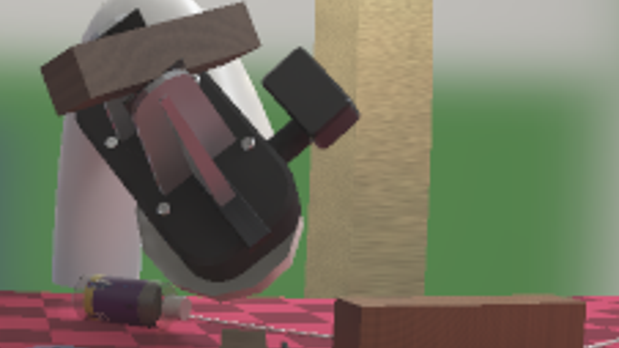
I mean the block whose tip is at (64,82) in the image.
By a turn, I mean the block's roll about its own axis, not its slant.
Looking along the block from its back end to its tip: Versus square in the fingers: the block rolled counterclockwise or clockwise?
counterclockwise
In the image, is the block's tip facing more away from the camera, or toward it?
toward
